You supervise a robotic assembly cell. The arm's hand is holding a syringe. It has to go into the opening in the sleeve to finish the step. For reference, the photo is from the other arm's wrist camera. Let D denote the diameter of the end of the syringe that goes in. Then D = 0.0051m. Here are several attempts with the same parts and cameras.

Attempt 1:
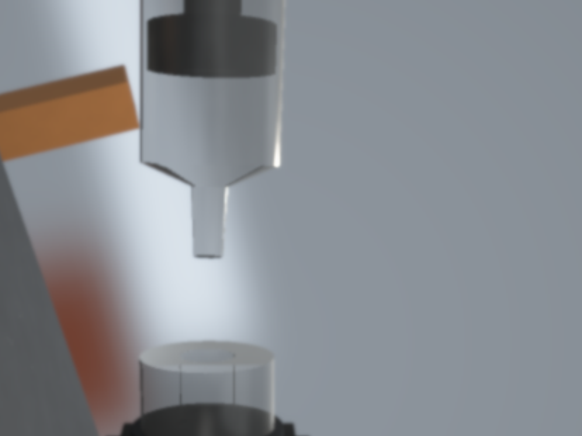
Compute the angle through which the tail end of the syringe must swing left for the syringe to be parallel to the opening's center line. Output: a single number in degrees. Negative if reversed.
1
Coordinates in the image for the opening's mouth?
[207, 355]

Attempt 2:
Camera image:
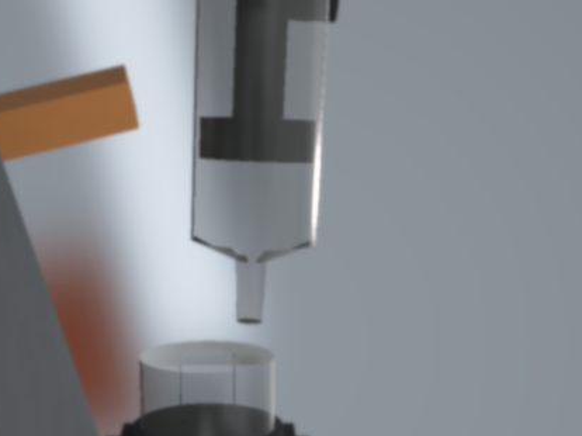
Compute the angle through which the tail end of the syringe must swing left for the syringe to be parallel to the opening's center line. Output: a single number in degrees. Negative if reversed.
2
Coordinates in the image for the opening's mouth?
[207, 355]

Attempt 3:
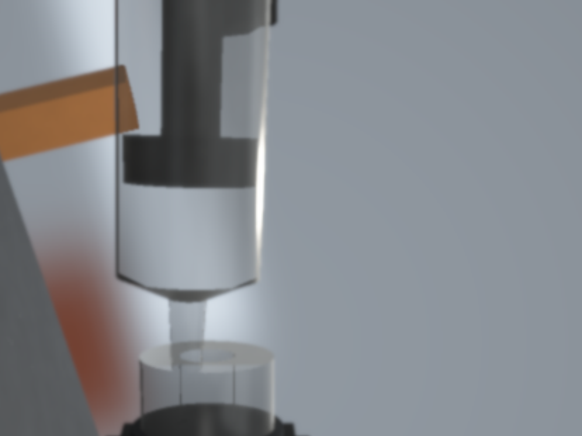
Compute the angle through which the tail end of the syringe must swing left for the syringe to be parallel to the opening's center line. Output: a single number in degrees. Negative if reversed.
2
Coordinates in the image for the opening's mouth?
[207, 355]

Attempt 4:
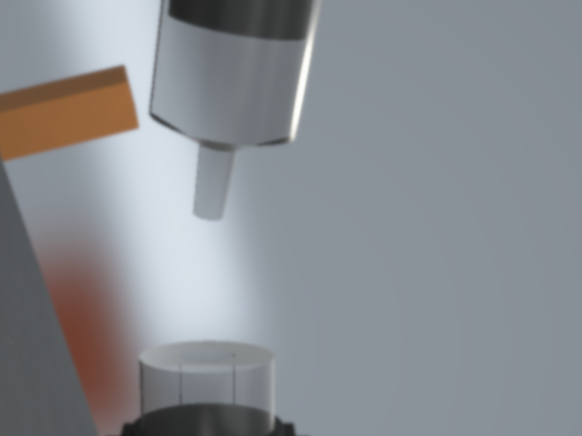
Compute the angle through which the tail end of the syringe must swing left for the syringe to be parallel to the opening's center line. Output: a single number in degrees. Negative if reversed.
9
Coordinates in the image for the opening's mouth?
[207, 355]

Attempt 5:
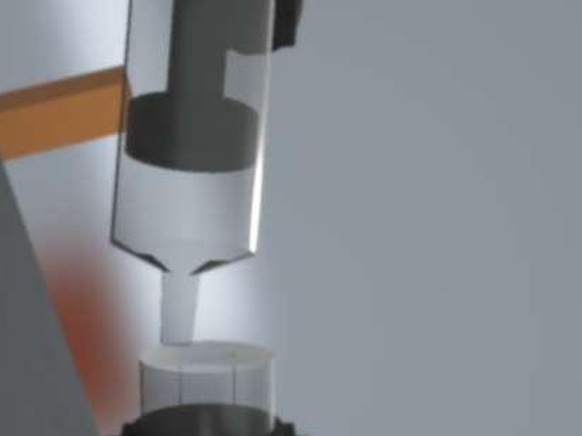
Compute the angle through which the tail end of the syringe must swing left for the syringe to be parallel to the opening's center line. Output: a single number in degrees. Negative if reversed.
5
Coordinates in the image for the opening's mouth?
[207, 355]

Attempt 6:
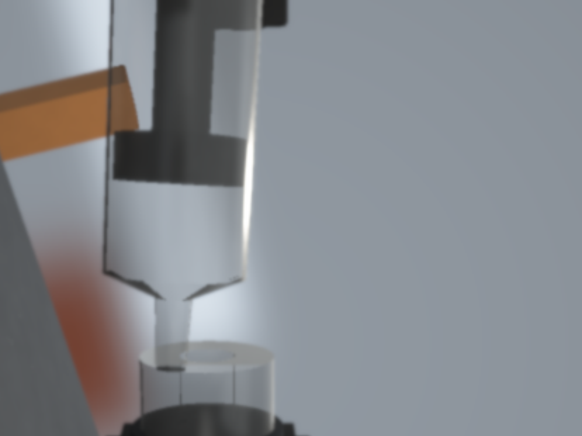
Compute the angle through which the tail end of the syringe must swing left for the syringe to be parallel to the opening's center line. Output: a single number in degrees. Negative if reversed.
3
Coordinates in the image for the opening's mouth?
[207, 355]

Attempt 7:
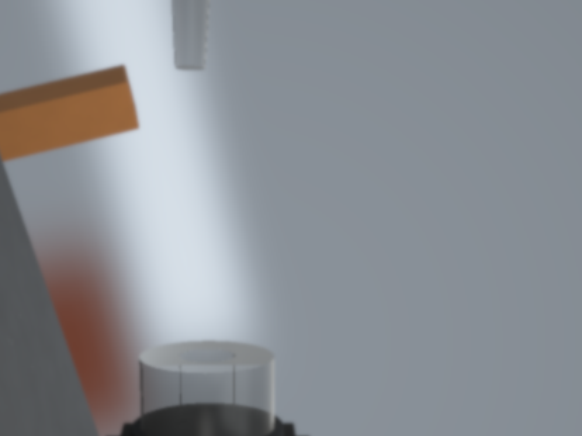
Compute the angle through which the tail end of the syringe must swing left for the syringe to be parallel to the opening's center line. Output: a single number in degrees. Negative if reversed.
1
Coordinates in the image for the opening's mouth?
[207, 355]
